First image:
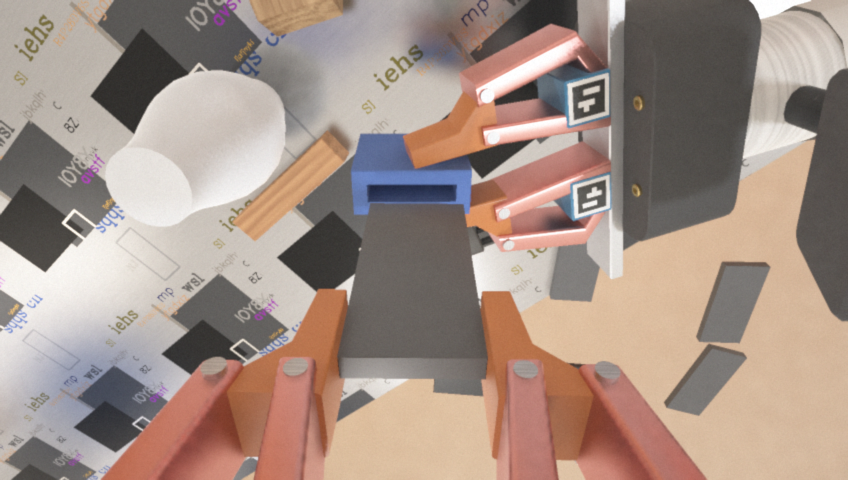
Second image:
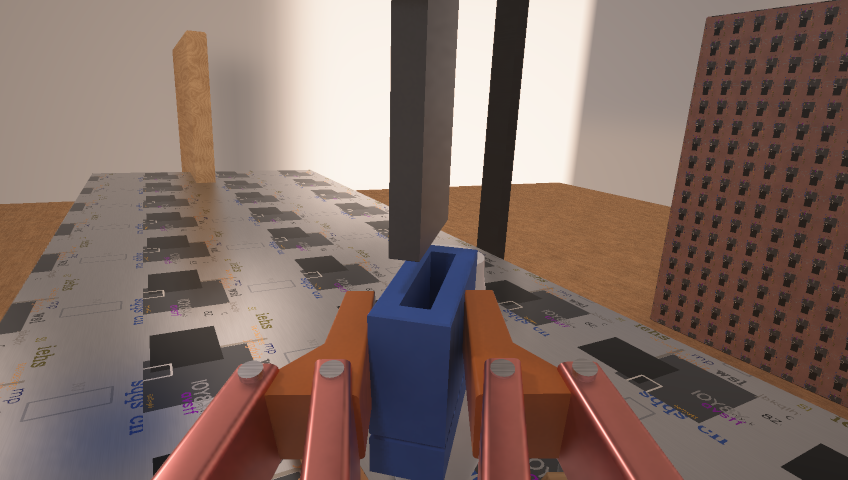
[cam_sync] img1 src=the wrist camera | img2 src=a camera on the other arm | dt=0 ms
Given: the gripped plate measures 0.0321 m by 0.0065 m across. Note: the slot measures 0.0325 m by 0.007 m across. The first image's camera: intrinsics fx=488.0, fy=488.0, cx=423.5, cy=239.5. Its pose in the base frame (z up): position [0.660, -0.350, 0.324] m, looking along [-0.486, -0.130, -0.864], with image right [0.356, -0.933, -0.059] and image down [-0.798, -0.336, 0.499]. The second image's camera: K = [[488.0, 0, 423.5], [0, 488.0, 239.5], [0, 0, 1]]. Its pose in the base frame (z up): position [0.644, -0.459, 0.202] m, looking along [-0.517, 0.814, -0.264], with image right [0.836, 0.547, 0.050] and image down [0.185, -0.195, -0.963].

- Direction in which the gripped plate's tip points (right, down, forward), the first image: [0.00, -0.50, 0.86]
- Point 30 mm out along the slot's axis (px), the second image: (435, 153)
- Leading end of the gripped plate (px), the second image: (421, 237)
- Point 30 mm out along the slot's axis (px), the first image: (413, 233)
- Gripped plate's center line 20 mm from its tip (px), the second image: (424, 150)
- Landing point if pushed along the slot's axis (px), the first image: (416, 198)
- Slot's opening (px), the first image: (411, 193)
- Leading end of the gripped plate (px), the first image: (416, 211)
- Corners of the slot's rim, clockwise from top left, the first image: (366, 184), (456, 184), (456, 201), (367, 202)
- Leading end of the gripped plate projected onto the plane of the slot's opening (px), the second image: (420, 278)
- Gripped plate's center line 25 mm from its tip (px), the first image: (415, 249)
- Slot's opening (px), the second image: (430, 276)

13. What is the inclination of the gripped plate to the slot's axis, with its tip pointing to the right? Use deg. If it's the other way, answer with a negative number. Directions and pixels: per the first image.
2

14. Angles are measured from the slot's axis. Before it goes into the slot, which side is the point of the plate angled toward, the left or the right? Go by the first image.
It's angled toward the right.

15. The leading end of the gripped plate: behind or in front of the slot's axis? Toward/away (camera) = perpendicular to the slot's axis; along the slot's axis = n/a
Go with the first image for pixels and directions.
Behind

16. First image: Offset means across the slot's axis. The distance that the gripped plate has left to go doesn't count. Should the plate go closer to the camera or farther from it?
Closer

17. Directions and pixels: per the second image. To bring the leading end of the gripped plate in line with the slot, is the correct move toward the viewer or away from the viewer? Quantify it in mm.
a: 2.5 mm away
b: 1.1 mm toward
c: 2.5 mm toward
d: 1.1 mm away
d

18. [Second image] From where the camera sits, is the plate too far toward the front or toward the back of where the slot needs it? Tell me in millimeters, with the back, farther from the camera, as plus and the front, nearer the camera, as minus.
-1.1 mm
